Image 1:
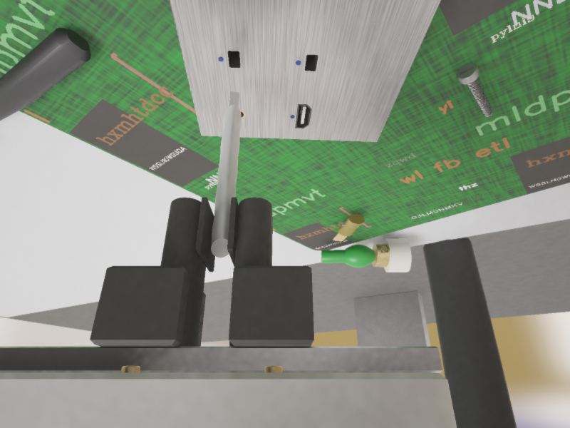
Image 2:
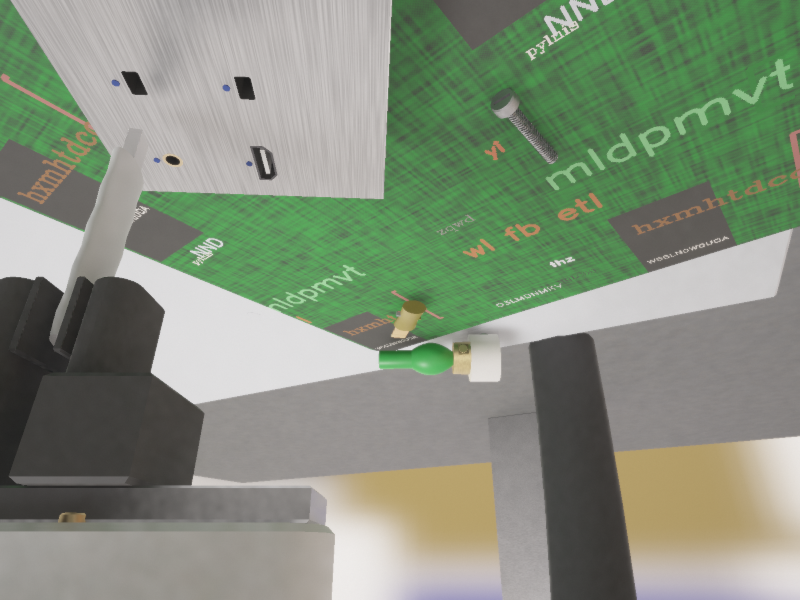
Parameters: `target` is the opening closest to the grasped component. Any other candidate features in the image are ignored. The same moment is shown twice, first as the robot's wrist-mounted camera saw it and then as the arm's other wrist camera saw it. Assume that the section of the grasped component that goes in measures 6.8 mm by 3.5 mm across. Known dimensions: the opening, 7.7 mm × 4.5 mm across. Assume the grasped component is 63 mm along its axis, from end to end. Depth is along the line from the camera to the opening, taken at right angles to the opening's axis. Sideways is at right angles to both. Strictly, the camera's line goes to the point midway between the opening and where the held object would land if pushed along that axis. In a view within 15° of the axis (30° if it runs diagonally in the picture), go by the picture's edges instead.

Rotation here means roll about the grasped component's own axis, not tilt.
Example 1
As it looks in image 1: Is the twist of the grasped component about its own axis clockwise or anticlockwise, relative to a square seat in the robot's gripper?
clockwise

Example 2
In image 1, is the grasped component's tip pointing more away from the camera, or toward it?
away
